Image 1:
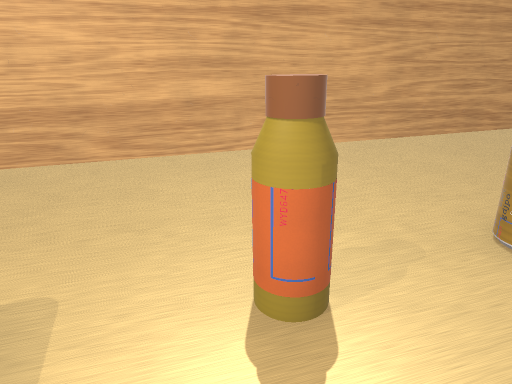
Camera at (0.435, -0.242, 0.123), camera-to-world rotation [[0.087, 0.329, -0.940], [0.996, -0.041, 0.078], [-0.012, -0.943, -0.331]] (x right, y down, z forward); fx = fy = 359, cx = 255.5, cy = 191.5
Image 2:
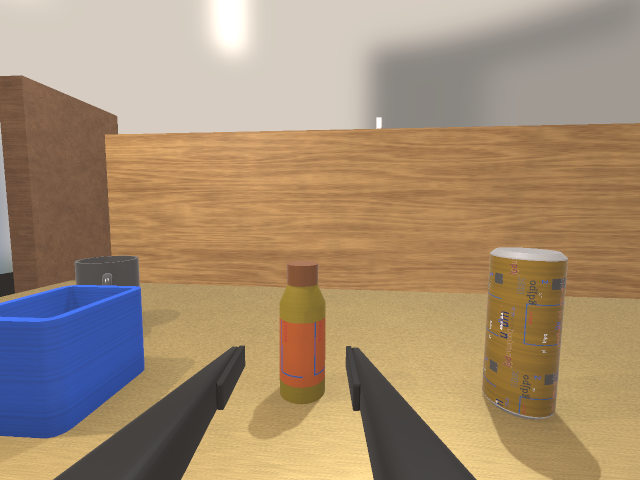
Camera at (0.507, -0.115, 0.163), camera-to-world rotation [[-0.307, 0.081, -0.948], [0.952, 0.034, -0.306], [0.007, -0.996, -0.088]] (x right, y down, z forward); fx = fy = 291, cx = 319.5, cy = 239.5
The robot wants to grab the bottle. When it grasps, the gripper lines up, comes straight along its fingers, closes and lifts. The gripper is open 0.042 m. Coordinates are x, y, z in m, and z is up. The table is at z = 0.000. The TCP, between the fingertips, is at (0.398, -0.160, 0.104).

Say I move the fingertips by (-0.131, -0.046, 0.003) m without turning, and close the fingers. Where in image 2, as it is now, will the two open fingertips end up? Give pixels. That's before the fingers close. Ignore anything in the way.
(280, 277) and (328, 278)

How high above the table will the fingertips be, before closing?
0.106 m

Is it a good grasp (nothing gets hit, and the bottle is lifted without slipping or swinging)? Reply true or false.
true

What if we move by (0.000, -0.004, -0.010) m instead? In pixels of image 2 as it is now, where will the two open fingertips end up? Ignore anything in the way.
(237, 377) and (335, 377)

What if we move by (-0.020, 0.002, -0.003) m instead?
(272, 342) and (359, 343)
